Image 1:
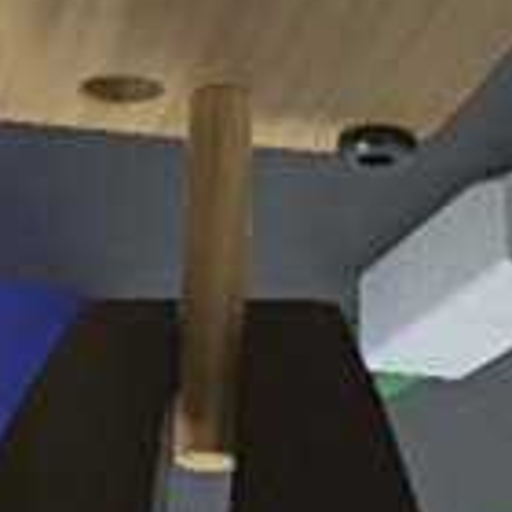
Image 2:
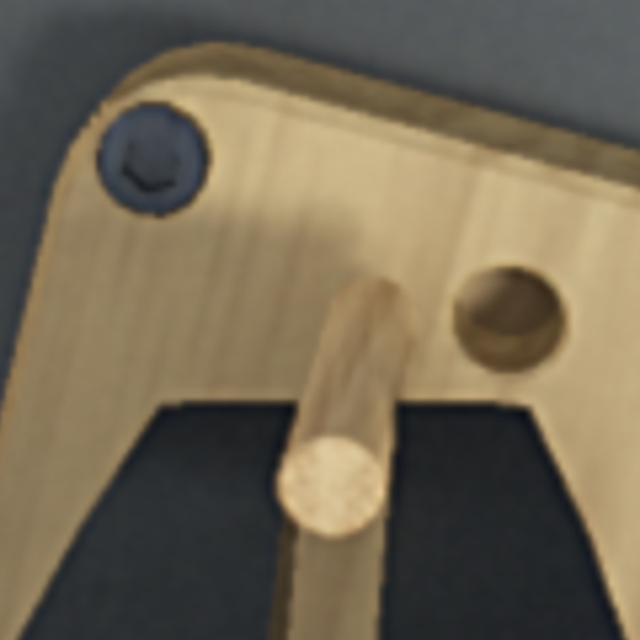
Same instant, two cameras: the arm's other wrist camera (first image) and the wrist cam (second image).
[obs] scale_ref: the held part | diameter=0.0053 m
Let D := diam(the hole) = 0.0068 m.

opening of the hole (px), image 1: [122, 92]
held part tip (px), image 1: [220, 95]
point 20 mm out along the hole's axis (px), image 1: [111, 328]
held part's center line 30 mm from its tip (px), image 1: [210, 458]
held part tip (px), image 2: [373, 317]
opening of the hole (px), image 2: [508, 322]
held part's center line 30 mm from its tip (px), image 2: [331, 485]
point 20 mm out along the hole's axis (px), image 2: [497, 428]
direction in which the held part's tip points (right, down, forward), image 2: [0.03, -0.26, 0.96]
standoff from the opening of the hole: 0 mm
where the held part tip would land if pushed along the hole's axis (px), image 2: [373, 317]
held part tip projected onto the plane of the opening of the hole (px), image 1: [220, 94]
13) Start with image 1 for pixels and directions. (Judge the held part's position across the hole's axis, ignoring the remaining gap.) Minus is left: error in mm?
8 mm
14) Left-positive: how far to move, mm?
8 mm
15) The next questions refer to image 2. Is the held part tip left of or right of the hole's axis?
left
